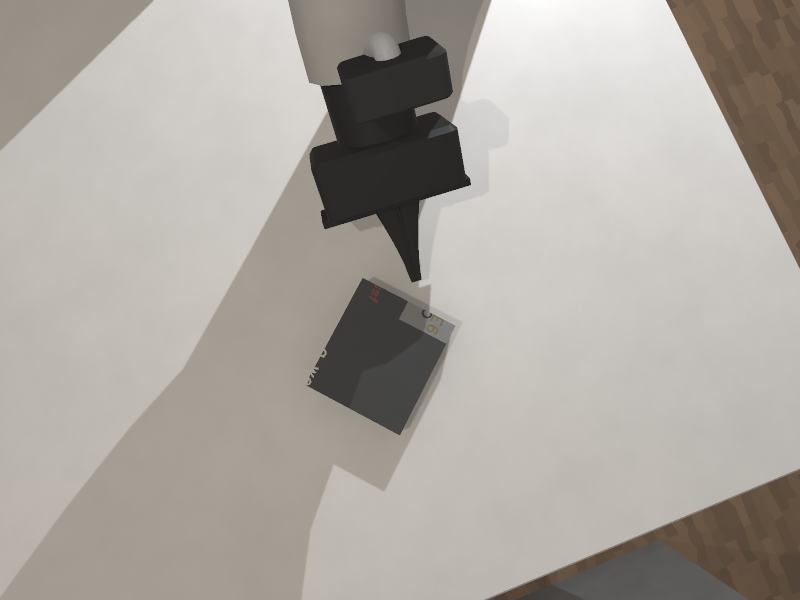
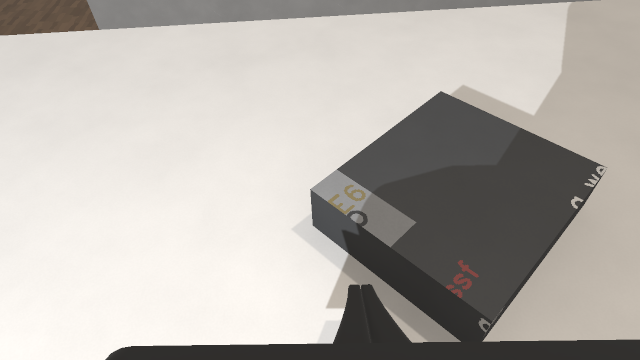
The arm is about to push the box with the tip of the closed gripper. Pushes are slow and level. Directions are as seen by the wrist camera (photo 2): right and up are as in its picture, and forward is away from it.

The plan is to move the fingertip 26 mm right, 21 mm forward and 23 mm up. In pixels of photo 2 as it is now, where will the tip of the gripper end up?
(421, 233)

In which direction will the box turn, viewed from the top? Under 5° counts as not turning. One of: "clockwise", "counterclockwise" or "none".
none

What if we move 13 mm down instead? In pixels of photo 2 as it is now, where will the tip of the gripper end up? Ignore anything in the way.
(360, 343)
